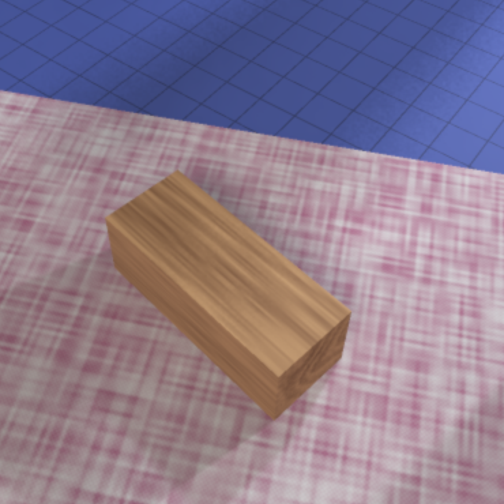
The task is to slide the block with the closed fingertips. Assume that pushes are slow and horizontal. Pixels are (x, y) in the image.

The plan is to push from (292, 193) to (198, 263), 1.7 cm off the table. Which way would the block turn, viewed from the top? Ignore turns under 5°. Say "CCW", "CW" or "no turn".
CCW
